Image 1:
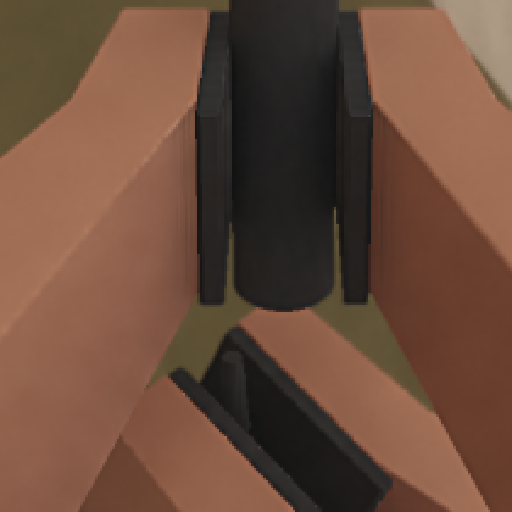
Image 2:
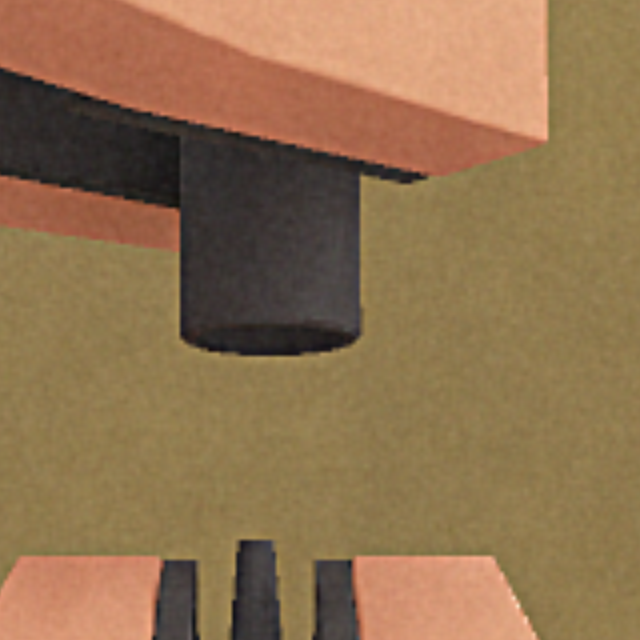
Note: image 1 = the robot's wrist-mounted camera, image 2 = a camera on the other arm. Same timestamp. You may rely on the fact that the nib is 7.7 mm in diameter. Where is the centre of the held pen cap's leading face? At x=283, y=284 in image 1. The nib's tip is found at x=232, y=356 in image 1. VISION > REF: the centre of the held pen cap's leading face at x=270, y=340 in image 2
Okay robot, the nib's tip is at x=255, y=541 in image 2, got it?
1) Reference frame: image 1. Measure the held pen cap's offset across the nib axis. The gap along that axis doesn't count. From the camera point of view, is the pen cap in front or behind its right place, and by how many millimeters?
In front, 3.6 mm
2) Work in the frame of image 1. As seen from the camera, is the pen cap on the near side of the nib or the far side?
near
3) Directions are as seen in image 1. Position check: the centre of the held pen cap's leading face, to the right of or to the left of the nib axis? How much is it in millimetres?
5.8 mm right
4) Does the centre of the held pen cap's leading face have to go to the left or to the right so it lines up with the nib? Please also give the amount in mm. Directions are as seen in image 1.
5.8 mm left
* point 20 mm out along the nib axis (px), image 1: x=230, y=200
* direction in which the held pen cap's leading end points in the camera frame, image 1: [0.00, 0.96, 0.29]
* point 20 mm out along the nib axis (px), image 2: x=255, y=234
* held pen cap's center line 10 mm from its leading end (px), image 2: x=270, y=181
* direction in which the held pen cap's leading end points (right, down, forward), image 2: [0.00, 0.99, -0.15]
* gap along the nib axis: 11.7 mm
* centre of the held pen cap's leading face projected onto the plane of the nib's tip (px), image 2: x=270, y=530
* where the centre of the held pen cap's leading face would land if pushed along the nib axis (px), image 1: x=283, y=375
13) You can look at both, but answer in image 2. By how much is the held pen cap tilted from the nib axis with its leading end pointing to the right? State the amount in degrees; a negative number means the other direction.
0
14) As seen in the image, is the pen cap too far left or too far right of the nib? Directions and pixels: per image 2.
Too far right
